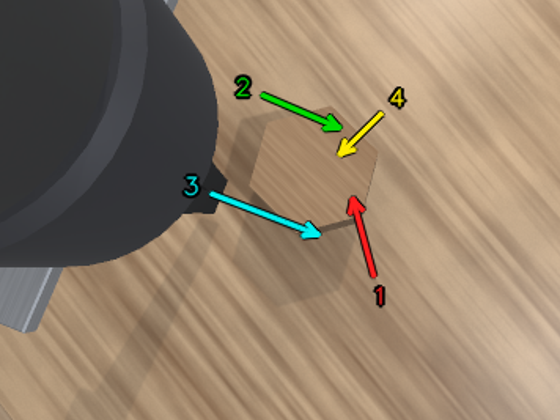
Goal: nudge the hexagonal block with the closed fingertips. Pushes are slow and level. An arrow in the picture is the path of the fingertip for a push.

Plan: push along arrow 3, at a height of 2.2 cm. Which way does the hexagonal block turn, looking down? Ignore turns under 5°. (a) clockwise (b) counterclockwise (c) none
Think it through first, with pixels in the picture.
The push goes from (211, 193) to (317, 234).
In the picture, it goes mostly right.
The center of mass is at (316, 175).
The push's line passes below the center of mass.
Pushing right, below the center of mass, turns it counterclockwise.
Answer: b
